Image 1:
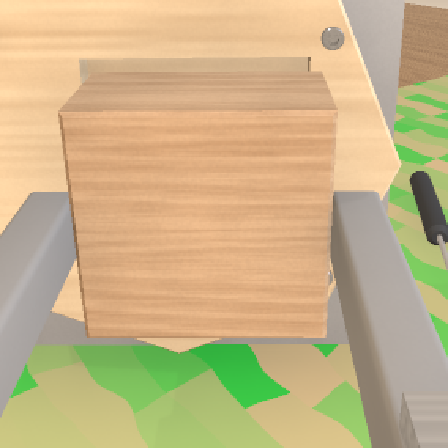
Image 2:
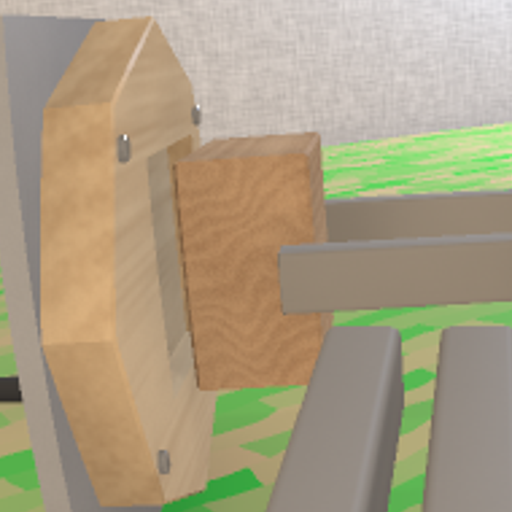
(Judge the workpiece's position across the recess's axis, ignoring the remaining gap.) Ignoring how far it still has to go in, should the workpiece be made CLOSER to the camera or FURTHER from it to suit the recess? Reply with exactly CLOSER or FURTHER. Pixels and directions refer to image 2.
CLOSER

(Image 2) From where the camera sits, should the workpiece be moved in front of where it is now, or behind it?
in front
